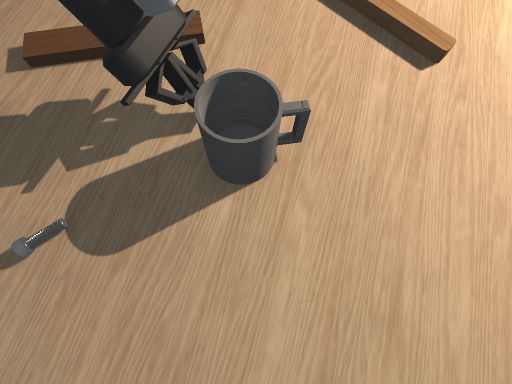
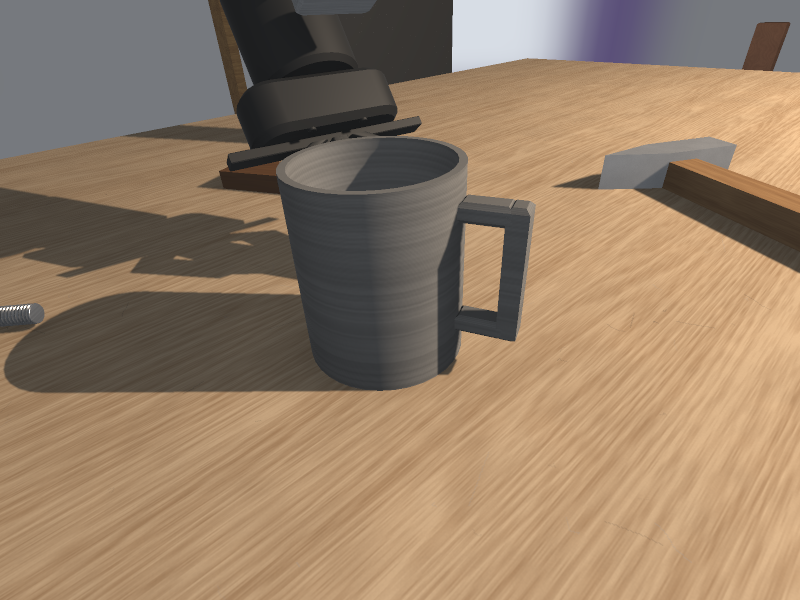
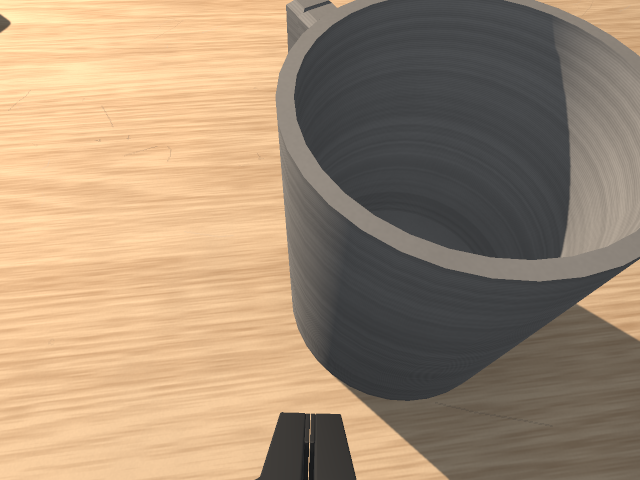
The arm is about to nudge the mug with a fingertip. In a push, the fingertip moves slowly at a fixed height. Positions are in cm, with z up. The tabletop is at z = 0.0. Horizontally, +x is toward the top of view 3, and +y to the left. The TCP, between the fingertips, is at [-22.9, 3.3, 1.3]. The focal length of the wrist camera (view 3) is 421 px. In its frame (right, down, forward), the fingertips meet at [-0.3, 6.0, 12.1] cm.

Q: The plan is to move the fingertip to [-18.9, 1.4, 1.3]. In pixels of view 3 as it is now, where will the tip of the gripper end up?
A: [365, 316]

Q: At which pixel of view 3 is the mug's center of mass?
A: [405, 224]

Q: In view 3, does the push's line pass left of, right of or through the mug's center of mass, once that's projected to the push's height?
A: Through it

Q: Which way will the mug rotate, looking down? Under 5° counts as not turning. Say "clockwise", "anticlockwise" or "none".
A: none
